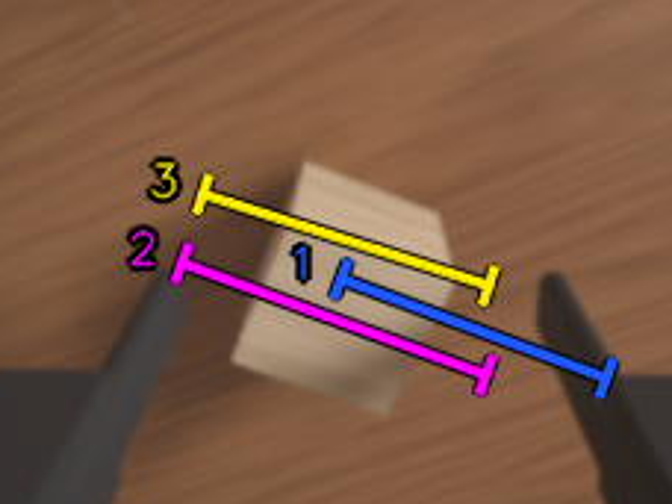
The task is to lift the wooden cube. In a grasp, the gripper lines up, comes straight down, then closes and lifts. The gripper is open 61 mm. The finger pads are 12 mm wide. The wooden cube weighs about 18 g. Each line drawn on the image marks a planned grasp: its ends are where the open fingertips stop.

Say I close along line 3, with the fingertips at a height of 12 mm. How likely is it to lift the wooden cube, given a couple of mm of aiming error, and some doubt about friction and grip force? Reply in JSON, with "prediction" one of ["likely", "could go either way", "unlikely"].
{"prediction": "likely"}
